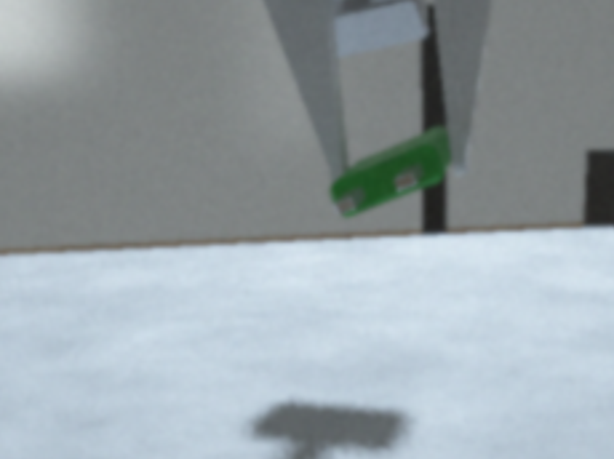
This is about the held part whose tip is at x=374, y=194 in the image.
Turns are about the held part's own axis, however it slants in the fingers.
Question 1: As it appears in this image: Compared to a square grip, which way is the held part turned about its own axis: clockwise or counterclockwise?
counterclockwise
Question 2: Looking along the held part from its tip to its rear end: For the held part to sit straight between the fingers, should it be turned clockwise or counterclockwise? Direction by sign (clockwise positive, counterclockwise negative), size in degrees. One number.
13
